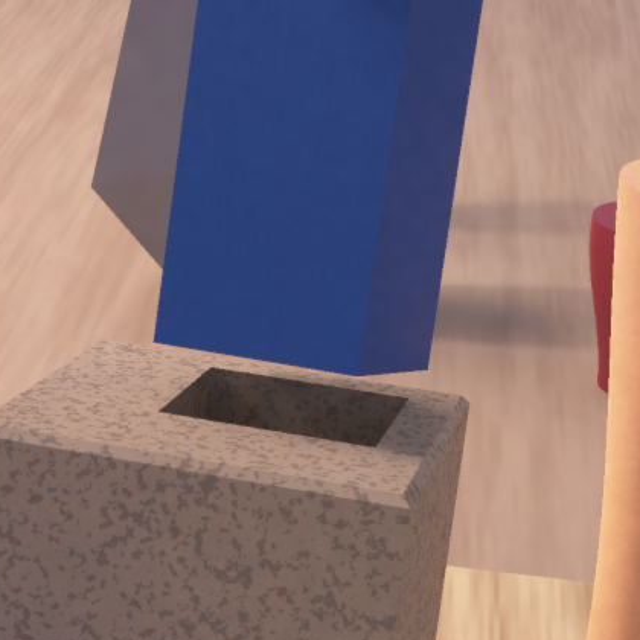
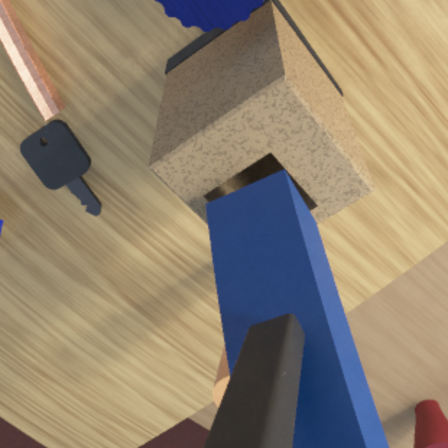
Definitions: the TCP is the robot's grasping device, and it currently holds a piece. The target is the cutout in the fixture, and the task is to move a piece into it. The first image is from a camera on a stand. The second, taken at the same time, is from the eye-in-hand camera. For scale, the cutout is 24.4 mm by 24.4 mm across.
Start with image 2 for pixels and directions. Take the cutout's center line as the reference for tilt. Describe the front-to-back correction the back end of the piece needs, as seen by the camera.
Leaning toward the camera
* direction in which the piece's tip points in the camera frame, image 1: [-0.12, 0.98, 0.13]
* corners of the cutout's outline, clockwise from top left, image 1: x=157, y=411, x=211, y=367, x=409, y=398, x=375, y=447
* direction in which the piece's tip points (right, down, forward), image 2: [-0.26, -0.61, 0.75]
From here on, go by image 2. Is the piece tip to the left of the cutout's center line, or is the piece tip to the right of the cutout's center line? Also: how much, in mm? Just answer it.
0.0 mm
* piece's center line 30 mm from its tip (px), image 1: x=330, y=91
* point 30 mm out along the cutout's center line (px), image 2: x=268, y=272
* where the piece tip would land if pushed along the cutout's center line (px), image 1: x=287, y=404
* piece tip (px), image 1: x=293, y=356
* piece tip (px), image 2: x=262, y=213
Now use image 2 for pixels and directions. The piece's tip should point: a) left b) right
b
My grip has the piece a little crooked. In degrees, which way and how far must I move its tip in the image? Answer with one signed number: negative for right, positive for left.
-5°
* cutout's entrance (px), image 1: x=287, y=404
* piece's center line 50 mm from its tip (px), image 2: x=298, y=364
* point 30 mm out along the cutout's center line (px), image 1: x=319, y=143
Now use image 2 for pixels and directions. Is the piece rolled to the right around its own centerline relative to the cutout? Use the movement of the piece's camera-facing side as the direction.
yes
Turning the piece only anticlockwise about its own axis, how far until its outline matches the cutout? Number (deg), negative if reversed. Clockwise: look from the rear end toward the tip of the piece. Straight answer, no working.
11
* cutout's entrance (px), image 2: x=261, y=201
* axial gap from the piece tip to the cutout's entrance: 5.7 mm
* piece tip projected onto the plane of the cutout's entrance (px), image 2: x=261, y=201
